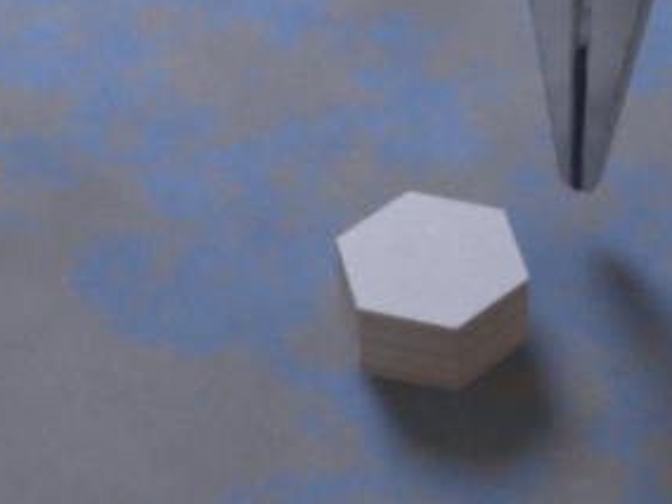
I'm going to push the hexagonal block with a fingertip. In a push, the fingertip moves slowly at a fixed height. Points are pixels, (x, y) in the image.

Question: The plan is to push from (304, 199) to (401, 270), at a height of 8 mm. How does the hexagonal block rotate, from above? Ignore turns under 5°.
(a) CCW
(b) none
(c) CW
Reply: b
